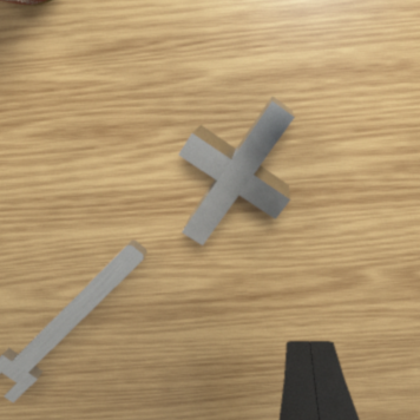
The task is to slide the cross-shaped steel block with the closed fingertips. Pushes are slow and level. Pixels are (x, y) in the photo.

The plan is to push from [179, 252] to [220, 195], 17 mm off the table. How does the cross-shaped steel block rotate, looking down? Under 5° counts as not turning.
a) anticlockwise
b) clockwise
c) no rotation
c

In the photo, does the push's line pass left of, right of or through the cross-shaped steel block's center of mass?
Through it
